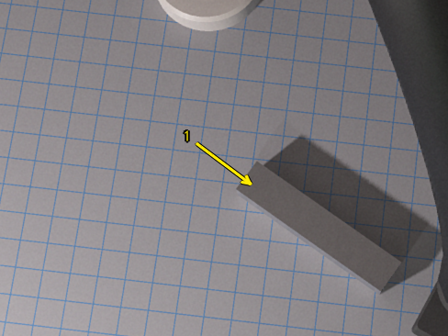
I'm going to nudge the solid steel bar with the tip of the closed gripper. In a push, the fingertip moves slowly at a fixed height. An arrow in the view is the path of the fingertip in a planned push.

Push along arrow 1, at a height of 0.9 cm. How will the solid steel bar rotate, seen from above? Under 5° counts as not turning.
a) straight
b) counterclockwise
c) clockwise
a
